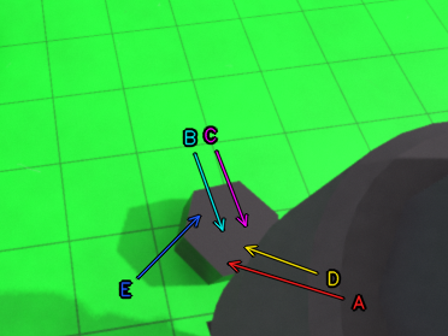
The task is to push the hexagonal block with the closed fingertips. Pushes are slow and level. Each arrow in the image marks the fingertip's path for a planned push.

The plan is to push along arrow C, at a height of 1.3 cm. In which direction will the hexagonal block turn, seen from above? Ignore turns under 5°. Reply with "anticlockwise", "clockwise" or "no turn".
clockwise
